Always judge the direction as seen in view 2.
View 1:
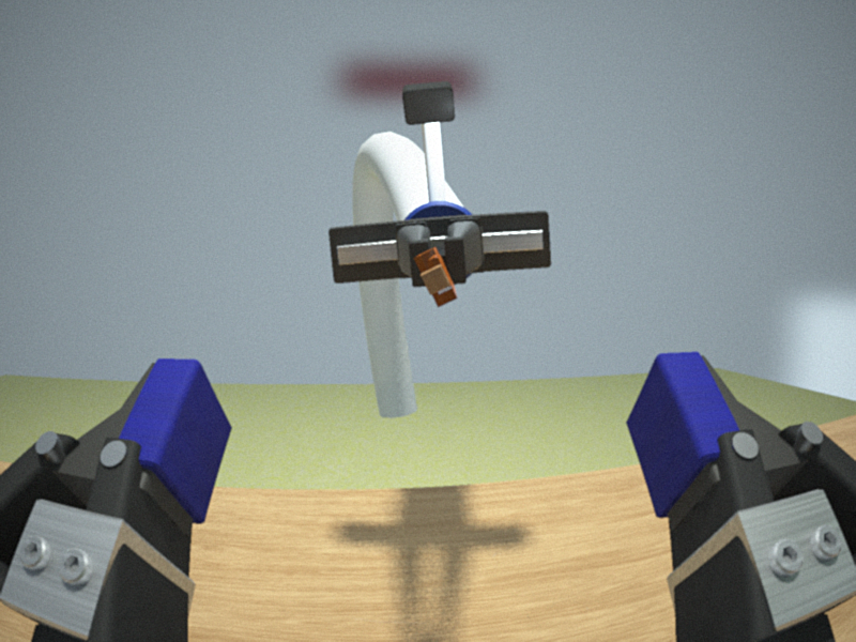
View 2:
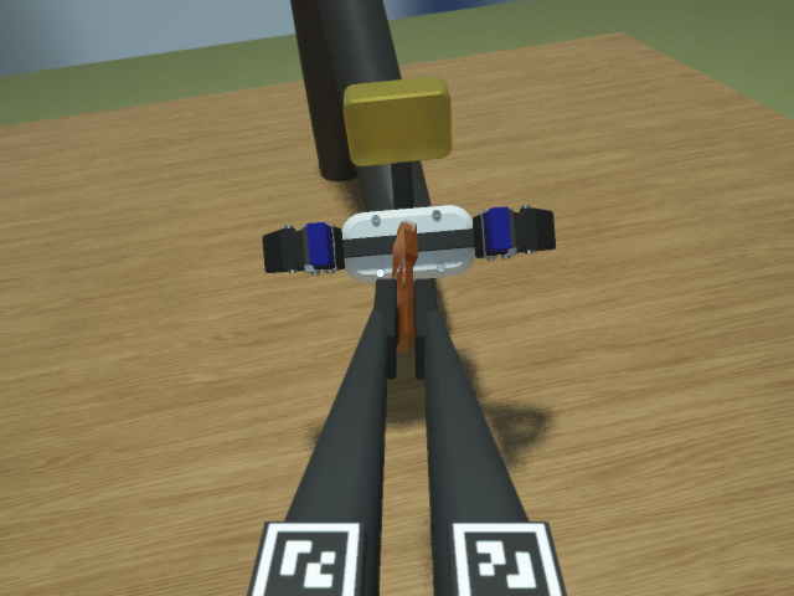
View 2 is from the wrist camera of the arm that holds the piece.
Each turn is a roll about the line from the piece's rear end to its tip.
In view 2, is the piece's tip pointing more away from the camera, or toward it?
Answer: away
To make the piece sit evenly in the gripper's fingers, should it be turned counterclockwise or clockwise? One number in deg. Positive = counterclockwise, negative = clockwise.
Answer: +21
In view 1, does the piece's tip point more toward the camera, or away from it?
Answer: toward
